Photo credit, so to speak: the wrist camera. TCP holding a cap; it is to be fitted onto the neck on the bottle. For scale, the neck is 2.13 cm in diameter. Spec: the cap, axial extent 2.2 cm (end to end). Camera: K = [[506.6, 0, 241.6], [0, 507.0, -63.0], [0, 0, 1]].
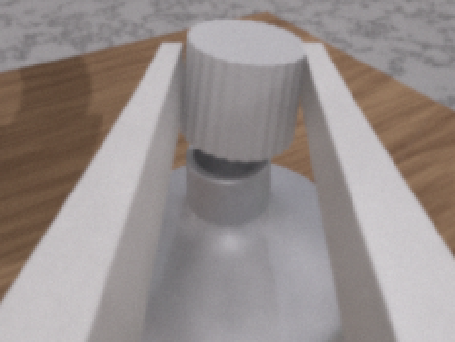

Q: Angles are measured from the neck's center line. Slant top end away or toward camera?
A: toward

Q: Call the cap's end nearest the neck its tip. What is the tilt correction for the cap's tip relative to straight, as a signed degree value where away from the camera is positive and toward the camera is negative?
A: +3°

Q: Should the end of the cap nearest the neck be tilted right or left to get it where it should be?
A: right
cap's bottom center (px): (236, 126)
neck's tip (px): (228, 152)
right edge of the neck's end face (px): (269, 151)
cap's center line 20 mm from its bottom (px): (246, 48)
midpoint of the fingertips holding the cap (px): (242, 71)
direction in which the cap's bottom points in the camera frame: [-0.12, 0.98, 0.17]
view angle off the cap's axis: 60°
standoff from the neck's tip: 0.8 cm
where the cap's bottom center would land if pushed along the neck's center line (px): (236, 154)
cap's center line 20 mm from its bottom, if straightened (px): (235, 49)
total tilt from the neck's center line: 8°
